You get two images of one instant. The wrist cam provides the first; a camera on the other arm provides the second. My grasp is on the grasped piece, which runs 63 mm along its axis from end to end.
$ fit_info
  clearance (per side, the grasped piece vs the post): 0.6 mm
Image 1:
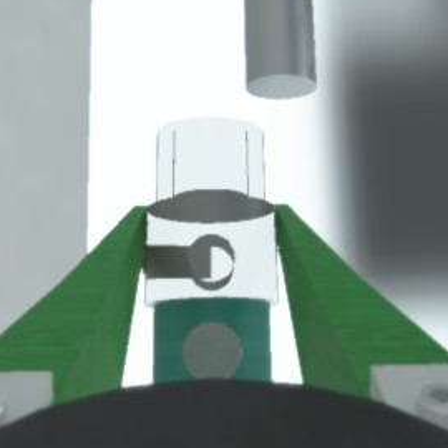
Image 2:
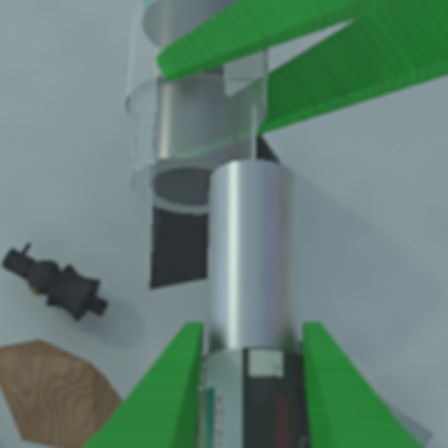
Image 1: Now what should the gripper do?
Move the grasped piece 16 mm to the right and 11 mm nearer to the camera. Then slide it straight on.
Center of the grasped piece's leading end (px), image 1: [210, 133]
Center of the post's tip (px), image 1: [280, 87]
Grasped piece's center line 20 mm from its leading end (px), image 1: [211, 221]
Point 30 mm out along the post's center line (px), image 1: [285, 226]
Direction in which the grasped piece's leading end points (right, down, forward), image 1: [-0.02, -0.94, 0.34]
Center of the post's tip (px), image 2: [253, 180]
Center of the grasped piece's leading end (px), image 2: [192, 187]
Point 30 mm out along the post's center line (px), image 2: [253, 42]
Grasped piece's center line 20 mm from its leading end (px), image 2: [196, 99]
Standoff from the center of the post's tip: 6 mm
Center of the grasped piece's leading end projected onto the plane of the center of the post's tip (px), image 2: [191, 217]
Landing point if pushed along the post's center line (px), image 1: [210, 106]
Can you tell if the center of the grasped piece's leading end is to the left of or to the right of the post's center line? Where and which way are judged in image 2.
Left
